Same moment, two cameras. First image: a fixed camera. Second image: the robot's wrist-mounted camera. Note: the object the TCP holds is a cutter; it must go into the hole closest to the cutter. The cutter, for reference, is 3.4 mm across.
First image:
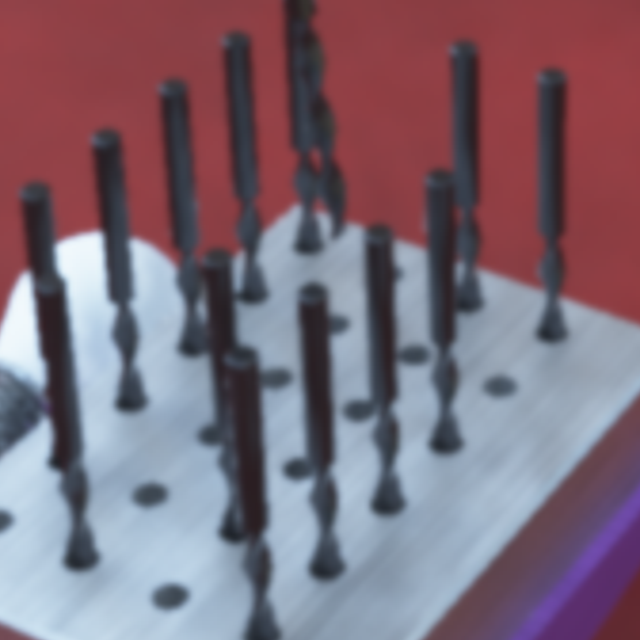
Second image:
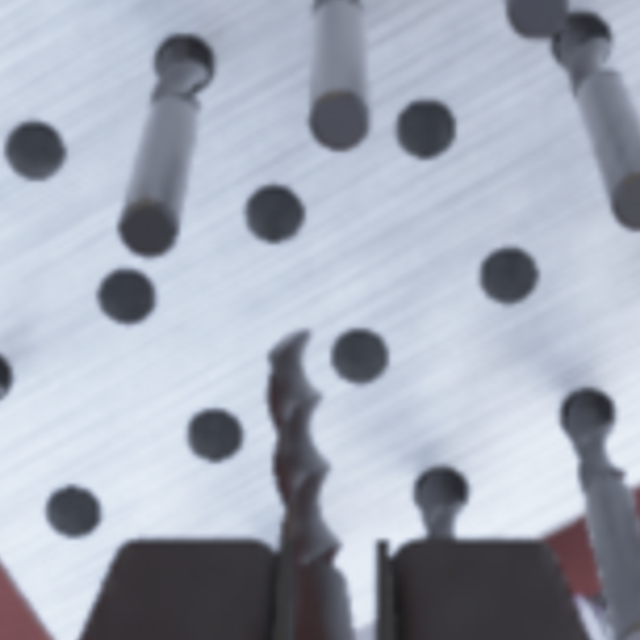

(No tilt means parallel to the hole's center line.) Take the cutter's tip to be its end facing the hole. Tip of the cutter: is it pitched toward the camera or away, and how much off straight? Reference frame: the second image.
Toward, 6°
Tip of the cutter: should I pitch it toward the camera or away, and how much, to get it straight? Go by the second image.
Away, 6°
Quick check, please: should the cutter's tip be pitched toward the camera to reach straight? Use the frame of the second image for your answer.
No
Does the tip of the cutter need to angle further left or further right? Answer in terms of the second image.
Further right
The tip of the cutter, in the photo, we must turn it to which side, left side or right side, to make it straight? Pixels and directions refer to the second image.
right
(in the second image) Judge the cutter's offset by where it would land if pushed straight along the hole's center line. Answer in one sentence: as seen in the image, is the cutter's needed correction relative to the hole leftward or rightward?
Its needed correction is leftward.
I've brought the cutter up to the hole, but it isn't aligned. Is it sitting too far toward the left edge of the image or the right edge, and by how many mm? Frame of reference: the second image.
The right edge, 1.5 mm
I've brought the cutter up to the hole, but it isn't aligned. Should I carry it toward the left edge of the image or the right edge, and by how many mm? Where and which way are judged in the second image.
The left edge, 1.5 mm
